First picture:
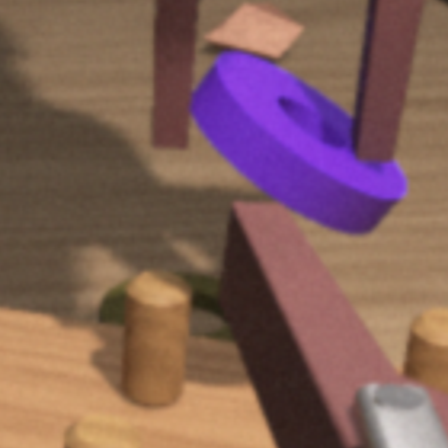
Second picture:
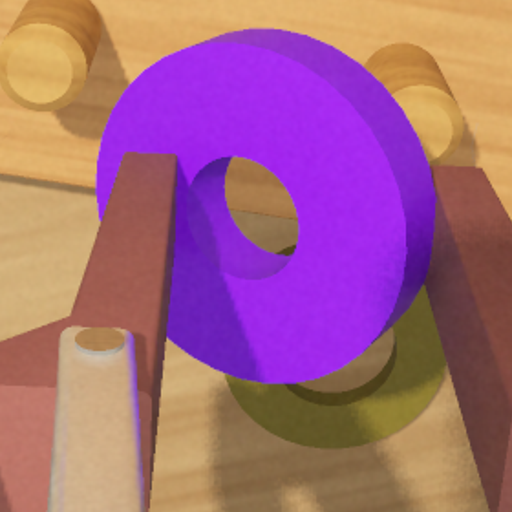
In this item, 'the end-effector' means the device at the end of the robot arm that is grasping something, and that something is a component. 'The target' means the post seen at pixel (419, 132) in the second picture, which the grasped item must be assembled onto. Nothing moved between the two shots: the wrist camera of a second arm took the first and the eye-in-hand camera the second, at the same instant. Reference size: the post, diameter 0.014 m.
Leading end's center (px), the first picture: (282, 160)
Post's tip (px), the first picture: (159, 281)
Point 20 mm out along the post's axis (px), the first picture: (165, 197)
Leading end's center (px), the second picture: (277, 196)
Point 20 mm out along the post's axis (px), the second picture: (437, 178)
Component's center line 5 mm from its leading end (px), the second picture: (259, 207)
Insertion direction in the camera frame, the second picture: [0.01, -0.38, 0.92]
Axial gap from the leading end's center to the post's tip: 30 mm
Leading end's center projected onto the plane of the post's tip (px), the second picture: (272, 125)
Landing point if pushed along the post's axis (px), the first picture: (267, 290)
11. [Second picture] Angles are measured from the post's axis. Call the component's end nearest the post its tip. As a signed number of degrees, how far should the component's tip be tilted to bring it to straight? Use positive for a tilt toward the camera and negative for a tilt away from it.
+10°
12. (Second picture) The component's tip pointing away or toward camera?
away
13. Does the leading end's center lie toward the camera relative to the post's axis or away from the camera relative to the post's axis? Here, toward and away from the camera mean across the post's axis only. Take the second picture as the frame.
Toward
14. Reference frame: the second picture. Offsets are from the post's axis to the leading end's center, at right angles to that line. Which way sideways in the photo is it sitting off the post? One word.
left
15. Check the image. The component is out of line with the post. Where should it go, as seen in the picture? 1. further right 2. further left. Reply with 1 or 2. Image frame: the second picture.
1
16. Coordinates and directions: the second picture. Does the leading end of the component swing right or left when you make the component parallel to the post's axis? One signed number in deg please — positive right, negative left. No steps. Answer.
-29
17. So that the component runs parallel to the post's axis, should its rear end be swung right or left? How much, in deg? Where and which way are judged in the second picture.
Right, 29°
